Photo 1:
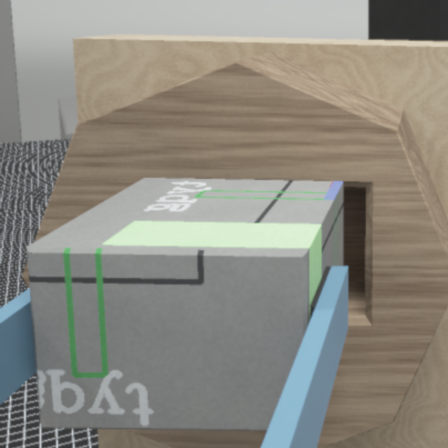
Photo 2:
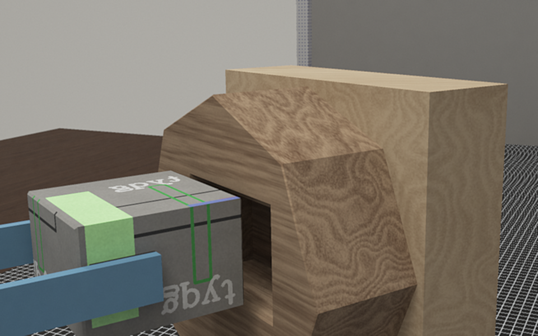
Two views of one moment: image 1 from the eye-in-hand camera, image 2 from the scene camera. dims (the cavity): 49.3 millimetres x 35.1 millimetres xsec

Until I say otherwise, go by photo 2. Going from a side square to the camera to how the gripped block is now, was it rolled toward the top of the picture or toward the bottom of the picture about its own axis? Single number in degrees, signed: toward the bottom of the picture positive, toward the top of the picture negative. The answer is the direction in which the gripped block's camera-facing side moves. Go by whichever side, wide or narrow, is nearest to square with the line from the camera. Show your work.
Across its leading end, its midline runs from [204, 185] to [208, 278]
Square to the camera, that would run from [197, 184] to [215, 281]
So it's rolled about 19° toward the bottom of the picture
Answer: +19

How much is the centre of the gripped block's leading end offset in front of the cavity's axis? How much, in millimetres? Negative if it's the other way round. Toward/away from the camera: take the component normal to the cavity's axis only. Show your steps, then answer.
Photo 2: leading end at [206, 232], cavity at [228, 244]
Photo 1: leading end at [246, 245], cavity at [269, 253]
Let g be the gap along the axis, d the offset away from photo 2's camera, and s the offset downward in photo 2
s ≈ -5.3 mm
In photo 2 it looks 6.3 mm out along the axis: 0.89 g + 0.46 d + 0.01 s = 6.3
In photo 1 it looks -5.8 mm across the axis (right is positive): -0.6 d + 0.8 s = -5.8
Solving: g = 5.8 mm, d = 2.6 mm
Answer: -2.6
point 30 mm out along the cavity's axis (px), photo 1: [237, 301]
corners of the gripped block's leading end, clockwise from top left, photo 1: [149, 180], [340, 183], [340, 308], [155, 306]
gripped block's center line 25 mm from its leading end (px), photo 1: [215, 285]
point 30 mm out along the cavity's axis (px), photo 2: [144, 262]
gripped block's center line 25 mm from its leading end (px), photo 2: [136, 246]
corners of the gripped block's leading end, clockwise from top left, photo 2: [173, 172], [241, 199], [243, 301], [177, 259]
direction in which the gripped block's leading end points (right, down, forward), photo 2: [0.84, -0.13, 0.53]
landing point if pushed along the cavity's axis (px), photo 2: [221, 229]
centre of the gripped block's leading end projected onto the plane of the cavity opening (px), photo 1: [252, 238]
